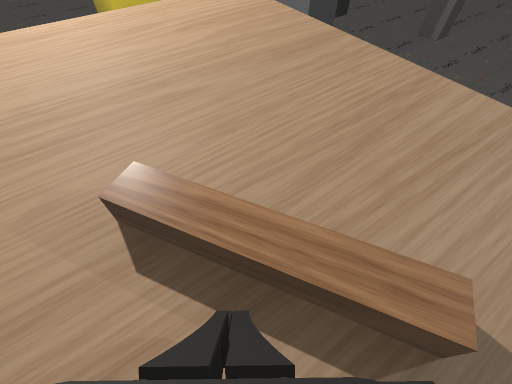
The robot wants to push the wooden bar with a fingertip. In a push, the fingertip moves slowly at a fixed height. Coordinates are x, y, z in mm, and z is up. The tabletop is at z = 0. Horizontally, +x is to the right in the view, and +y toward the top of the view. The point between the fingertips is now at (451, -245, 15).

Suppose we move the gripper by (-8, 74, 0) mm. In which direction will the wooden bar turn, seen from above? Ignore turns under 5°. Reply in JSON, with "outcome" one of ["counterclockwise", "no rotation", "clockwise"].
{"outcome": "clockwise"}

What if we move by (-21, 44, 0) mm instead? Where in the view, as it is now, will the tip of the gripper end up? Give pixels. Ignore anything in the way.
(199, 233)
